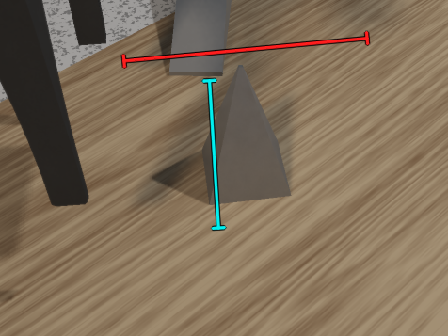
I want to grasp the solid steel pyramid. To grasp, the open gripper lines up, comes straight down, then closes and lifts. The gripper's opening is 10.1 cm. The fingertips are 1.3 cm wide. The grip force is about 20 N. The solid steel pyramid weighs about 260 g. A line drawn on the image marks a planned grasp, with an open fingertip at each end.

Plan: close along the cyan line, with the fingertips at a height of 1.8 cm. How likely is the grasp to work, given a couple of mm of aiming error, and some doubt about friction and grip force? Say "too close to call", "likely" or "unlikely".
likely
